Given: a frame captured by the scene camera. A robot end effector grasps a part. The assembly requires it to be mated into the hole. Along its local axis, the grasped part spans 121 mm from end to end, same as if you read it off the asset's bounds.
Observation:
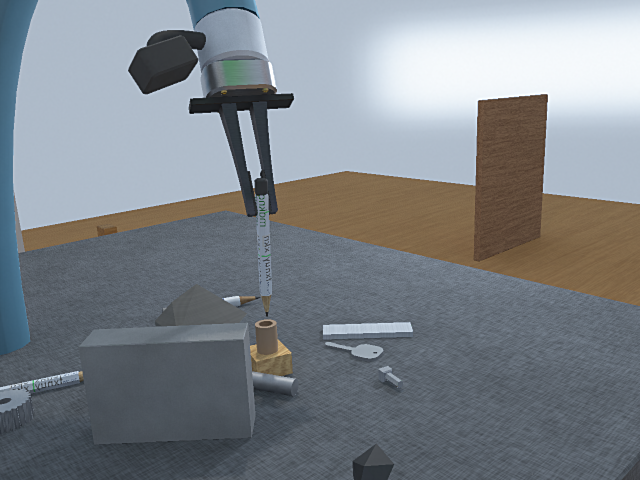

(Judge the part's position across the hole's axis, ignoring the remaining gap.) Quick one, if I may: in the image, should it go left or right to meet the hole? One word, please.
left
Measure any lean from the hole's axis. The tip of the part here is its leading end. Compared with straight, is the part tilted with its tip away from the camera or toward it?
It's tilted with its tip away from the camera.
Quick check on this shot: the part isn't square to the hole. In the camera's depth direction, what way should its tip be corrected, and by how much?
Toward the camera, 6°
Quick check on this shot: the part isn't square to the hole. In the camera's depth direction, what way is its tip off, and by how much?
Away from the camera, 6°
